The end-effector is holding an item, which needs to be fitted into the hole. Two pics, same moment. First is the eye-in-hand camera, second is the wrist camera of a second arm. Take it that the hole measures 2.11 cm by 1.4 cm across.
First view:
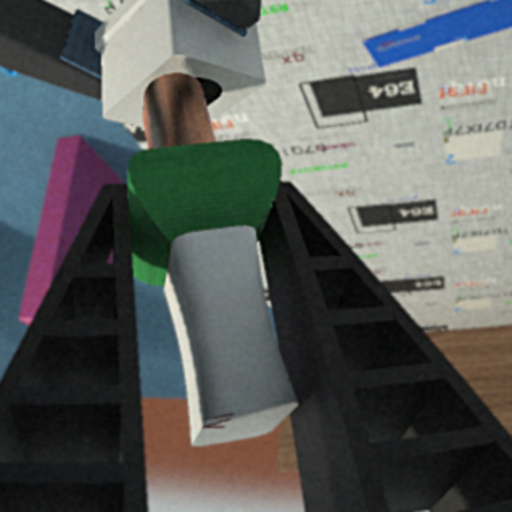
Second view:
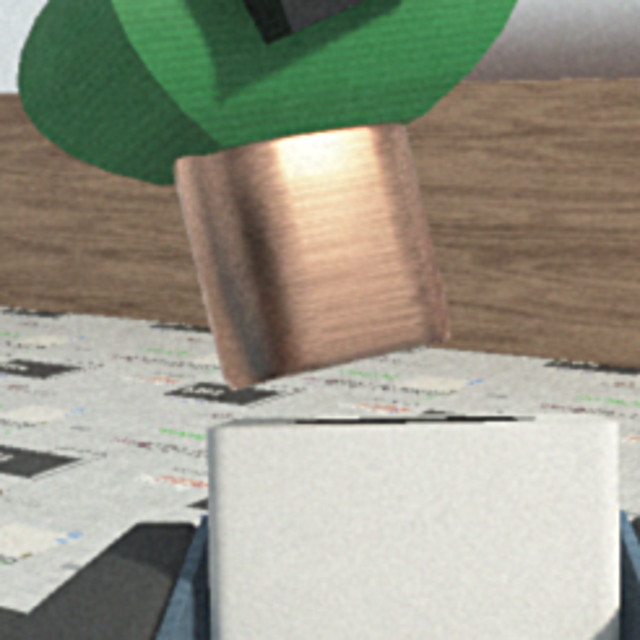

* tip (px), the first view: (170, 101)
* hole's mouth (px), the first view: (182, 100)
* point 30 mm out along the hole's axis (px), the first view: (191, 228)
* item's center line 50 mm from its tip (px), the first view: (220, 326)
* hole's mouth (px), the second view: (411, 420)
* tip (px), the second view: (341, 364)
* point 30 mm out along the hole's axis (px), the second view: (406, 59)
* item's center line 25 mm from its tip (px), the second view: (268, 55)
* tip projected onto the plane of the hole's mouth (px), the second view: (342, 424)
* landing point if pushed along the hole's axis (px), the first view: (169, 82)

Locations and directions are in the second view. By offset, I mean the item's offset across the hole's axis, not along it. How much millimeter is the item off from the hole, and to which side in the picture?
6 mm to the left

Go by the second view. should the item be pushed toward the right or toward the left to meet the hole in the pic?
toward the right

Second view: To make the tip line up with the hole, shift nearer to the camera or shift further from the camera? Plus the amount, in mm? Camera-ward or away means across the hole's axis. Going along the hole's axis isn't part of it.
further, 7 mm

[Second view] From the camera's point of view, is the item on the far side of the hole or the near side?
The near side

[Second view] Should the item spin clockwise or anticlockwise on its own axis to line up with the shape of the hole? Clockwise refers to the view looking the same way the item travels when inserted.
clockwise

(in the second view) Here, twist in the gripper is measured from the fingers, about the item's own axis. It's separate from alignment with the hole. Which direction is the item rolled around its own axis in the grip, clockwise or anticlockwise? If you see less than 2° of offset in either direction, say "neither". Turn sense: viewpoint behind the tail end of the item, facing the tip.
neither

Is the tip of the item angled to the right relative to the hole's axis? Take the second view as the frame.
yes

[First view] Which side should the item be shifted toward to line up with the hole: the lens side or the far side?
the far side

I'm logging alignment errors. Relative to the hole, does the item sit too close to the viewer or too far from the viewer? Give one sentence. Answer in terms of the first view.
It sits too close to the viewer.
